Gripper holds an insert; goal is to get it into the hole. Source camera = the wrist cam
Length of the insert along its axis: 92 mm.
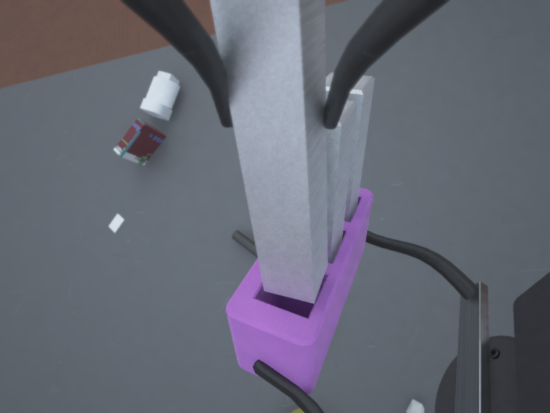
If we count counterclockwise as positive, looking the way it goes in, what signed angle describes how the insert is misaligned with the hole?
4°

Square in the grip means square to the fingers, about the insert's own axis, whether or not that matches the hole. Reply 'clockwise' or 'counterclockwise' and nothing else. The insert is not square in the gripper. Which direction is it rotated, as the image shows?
clockwise

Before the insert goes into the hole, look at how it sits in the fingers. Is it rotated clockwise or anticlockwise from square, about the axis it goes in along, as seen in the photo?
It's rotated clockwise from square.

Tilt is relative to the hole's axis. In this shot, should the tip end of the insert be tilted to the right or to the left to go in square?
It should be tilted to the left.

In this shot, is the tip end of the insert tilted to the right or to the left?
It's tilted to the right.

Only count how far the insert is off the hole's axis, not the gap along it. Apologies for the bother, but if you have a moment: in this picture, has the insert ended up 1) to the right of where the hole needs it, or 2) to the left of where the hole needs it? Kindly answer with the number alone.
1

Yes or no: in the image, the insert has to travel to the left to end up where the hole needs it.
Yes

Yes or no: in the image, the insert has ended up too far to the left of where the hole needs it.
No
